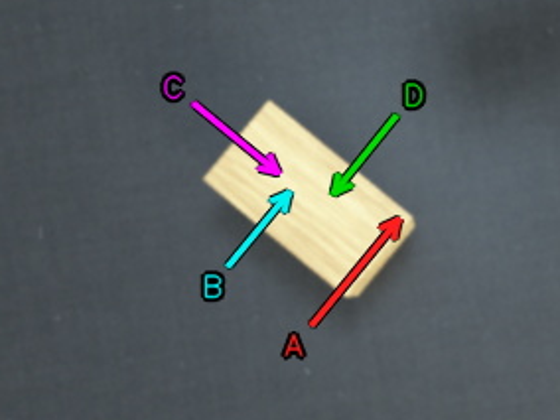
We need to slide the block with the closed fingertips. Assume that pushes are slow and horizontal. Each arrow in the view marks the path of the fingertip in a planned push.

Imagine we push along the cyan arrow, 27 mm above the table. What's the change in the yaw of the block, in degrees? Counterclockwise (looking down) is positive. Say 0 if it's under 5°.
-36
